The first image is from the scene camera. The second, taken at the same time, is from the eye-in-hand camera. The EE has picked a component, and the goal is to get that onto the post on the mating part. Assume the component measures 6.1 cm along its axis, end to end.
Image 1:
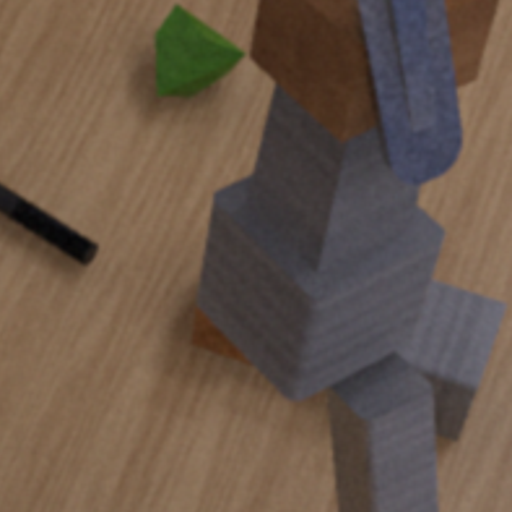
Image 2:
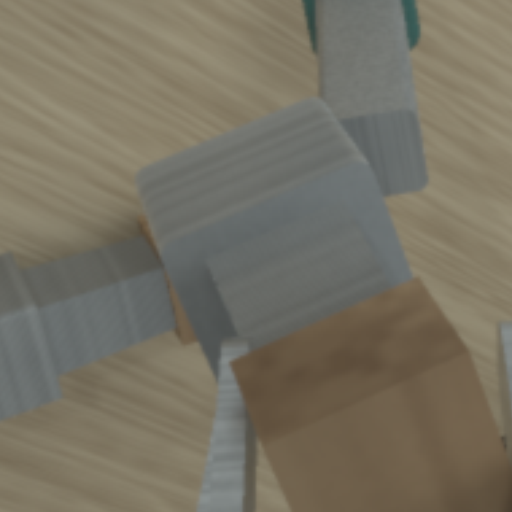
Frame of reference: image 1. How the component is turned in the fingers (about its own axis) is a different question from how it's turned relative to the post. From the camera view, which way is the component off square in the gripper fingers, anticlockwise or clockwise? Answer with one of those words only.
anticlockwise
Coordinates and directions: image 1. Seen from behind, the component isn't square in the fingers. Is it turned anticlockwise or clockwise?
anticlockwise
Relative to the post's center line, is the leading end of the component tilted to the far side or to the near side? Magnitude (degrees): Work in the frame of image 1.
8.9 degrees to the far side
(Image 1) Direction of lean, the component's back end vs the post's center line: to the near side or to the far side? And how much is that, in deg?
8.9 degrees to the near side
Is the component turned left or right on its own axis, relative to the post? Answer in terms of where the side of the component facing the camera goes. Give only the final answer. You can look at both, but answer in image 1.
Right
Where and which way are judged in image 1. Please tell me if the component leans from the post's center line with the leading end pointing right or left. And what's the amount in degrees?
12.9 degrees left
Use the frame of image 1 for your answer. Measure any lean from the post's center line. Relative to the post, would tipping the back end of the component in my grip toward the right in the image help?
No
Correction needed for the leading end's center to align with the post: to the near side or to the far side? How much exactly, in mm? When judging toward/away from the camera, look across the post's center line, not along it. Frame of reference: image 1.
10.8 mm to the near side
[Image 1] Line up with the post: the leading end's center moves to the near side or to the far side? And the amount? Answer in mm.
10.8 mm to the near side
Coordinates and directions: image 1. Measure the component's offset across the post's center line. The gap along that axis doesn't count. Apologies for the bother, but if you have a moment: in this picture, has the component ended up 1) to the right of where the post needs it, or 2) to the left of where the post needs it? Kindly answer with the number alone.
2
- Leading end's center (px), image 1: x=304, y=320
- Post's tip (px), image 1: x=378, y=384
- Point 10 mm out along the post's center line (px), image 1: x=374, y=328
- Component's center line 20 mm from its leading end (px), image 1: x=327, y=220
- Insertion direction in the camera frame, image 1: [0.18, 0.74, 0.65]
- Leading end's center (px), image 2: x=261, y=216
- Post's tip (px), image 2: x=374, y=156
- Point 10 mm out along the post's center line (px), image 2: x=379, y=202
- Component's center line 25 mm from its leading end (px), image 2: x=310, y=311
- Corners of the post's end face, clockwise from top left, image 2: x=317, y=123, x=415, y=107, x=430, y=189, x=335, y=205
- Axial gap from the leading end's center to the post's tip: 3.9 mm
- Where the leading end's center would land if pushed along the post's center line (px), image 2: x=261, y=198
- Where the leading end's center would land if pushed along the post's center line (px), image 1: x=306, y=341
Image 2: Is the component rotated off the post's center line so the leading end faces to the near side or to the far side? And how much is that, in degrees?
9.3 degrees to the far side
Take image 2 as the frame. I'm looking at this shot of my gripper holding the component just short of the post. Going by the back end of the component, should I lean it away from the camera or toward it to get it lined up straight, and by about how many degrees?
Away from the camera, 9.3°
